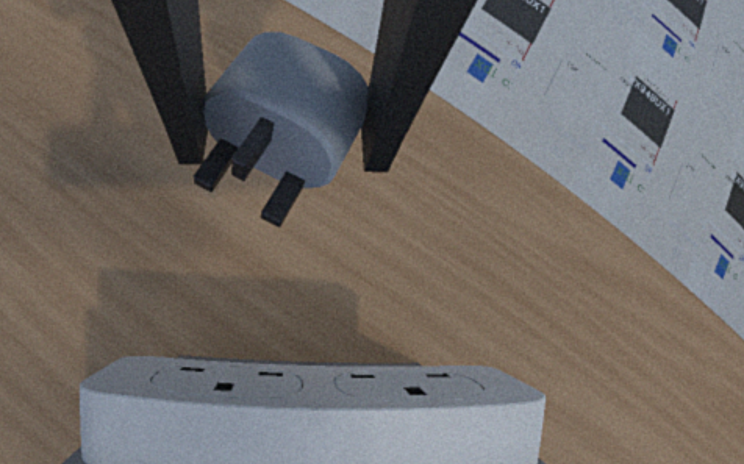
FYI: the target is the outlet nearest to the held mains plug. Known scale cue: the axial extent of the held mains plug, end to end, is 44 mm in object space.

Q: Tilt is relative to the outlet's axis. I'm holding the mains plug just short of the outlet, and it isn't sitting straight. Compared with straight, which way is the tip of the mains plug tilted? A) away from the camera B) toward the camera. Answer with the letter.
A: B
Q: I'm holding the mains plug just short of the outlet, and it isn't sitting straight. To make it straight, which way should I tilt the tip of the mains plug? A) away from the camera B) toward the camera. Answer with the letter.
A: A
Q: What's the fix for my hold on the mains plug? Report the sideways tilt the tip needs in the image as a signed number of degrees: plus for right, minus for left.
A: 27.1°
